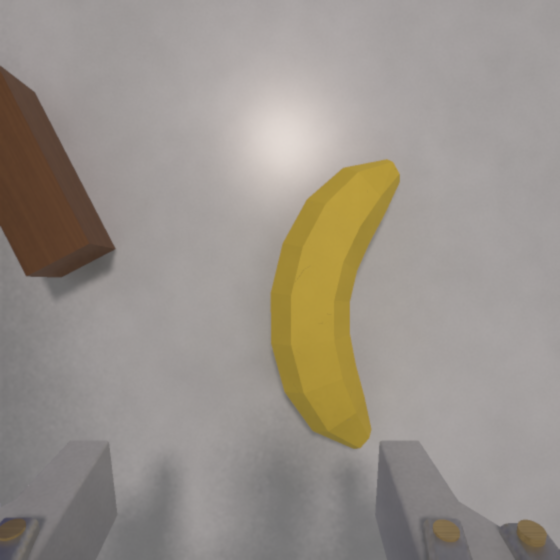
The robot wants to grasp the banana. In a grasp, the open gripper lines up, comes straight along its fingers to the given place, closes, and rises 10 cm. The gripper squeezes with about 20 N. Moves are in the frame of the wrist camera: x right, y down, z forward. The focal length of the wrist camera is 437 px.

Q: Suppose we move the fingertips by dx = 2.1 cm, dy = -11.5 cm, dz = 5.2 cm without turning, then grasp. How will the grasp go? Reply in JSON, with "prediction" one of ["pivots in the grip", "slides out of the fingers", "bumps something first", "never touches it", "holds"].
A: {"prediction": "never touches it"}

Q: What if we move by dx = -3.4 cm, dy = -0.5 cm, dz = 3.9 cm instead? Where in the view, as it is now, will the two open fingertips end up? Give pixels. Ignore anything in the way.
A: [57, 413] and [252, 413]

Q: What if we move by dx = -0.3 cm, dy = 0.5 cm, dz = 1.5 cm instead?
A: [123, 472] and [356, 473]
